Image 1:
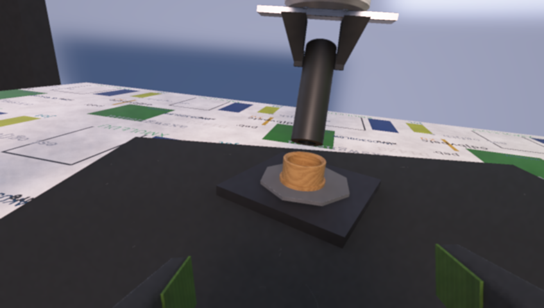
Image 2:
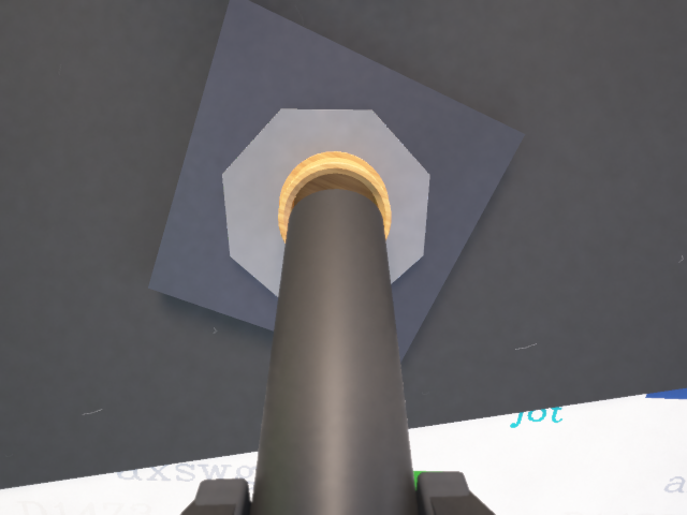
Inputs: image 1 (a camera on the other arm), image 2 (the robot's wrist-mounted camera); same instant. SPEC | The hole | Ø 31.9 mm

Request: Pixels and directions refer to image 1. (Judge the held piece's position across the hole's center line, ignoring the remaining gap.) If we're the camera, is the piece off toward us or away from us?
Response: toward us
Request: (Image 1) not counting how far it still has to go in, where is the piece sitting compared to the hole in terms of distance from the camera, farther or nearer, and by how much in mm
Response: nearer, 1.8 mm
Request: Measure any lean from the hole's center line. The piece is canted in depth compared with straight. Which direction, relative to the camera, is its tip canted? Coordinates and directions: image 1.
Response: Toward the camera
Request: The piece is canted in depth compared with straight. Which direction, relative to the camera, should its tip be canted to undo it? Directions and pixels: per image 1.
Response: Away from the camera
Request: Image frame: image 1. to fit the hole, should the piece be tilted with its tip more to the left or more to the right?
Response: right
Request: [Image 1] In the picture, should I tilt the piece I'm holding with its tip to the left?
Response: No
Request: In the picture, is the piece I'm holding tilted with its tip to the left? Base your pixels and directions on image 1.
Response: Yes
